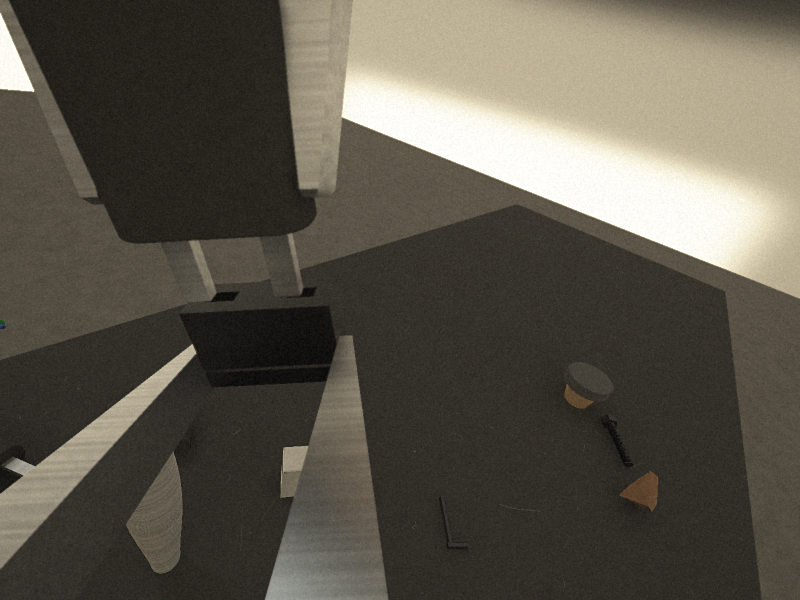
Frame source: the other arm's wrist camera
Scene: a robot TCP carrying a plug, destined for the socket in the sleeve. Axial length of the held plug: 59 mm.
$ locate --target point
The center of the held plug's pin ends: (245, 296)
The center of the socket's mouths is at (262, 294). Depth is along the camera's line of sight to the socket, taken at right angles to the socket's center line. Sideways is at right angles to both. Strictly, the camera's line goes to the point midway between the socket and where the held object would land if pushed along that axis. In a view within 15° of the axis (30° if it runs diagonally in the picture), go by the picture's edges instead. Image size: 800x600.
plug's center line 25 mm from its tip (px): (215, 197)
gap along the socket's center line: 5.0 mm
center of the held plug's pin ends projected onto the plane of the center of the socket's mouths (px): (251, 312)
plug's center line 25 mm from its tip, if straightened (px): (214, 198)

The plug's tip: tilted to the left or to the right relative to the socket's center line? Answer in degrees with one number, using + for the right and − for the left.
-1

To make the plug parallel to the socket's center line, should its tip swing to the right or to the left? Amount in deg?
right, 1°

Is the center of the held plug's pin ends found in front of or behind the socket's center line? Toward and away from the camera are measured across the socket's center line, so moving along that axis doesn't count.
in front

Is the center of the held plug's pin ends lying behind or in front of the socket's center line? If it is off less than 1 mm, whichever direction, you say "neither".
in front

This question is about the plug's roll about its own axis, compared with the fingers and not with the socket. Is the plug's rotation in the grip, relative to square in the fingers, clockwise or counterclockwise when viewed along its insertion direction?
Counterclockwise

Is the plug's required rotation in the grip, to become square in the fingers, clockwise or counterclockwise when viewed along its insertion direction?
Clockwise

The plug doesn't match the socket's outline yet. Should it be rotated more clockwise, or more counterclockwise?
It should be rotated more clockwise.
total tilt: 1°
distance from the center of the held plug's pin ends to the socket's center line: 9.2 mm
